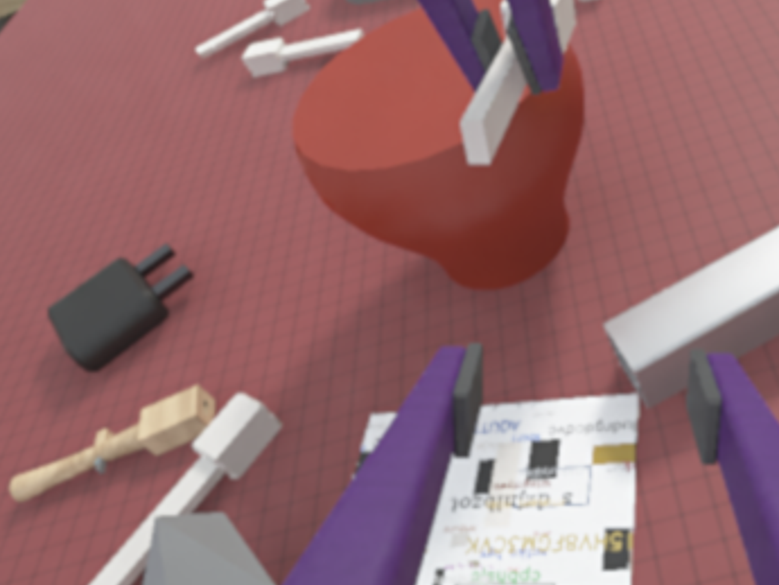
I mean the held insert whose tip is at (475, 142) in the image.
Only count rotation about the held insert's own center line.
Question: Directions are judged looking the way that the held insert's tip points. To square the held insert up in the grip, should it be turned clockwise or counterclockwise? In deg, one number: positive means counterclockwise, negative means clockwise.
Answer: -9
